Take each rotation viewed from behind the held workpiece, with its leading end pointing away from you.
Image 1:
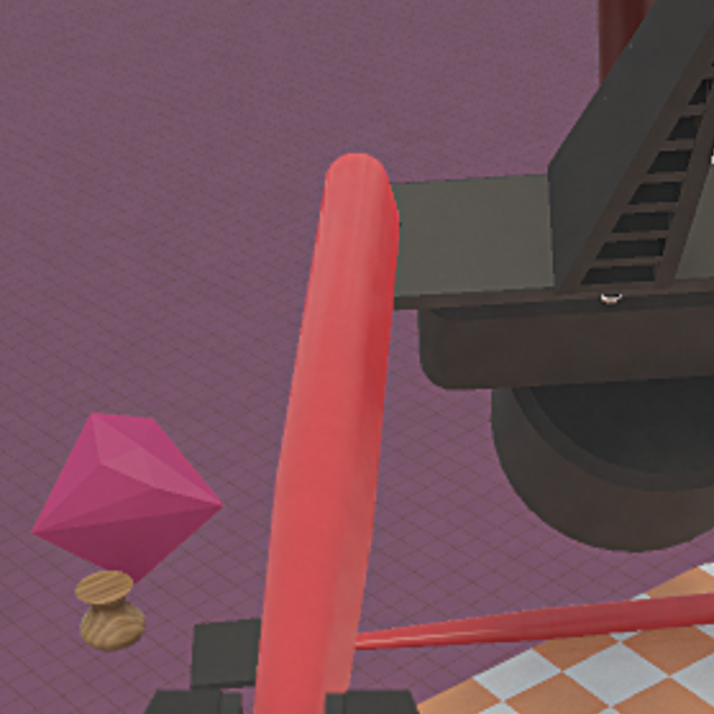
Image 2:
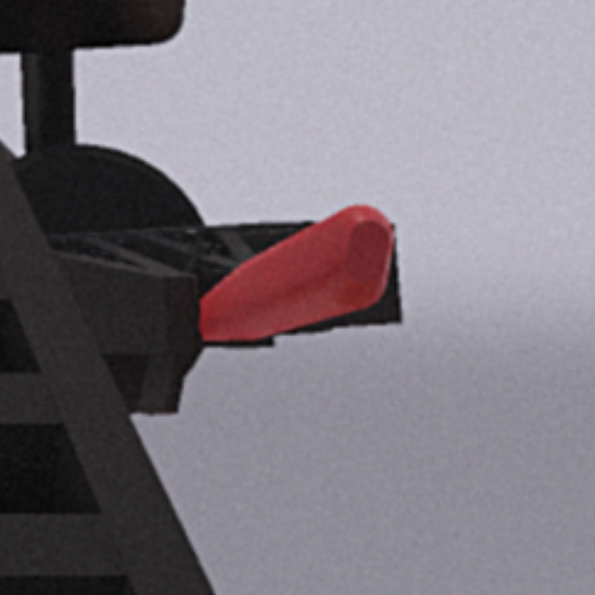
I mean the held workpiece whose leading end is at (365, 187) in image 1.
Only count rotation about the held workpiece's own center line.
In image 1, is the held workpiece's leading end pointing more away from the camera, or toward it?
away
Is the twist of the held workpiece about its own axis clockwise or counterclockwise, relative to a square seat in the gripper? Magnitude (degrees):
counterclockwise, 17.2 deg
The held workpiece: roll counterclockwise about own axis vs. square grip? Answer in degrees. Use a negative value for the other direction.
+17.2
